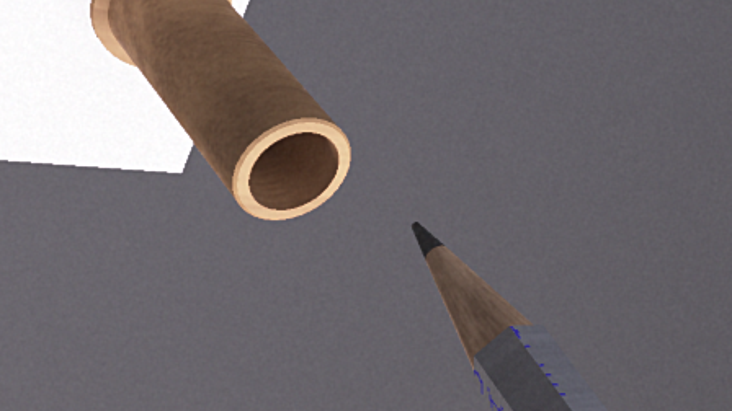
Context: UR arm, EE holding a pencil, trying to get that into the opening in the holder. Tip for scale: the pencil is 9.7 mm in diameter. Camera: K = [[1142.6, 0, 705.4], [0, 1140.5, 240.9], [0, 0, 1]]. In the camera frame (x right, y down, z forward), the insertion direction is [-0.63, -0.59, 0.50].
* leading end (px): [414, 225]
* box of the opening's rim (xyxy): [248, 132, 339, 210]
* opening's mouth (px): [295, 171]
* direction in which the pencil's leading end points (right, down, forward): [-0.59, -0.65, 0.48]
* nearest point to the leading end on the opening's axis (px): [380, 277]

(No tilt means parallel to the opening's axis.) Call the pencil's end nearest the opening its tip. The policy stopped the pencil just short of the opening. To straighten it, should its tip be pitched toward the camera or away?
Its tip should be pitched away from the camera.

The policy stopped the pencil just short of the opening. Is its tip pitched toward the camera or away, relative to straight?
Its tip is pitched toward the camera.

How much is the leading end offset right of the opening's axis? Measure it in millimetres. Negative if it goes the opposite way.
7.0
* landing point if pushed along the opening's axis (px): [326, 122]

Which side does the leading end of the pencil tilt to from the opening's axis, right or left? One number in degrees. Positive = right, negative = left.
4

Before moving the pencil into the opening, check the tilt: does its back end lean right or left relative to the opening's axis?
left

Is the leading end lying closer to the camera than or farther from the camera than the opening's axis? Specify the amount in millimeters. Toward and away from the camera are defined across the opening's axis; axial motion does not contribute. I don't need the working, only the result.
closer, 3.7 mm

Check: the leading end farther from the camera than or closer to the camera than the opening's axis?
closer
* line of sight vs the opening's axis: 44 deg
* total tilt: 4 deg
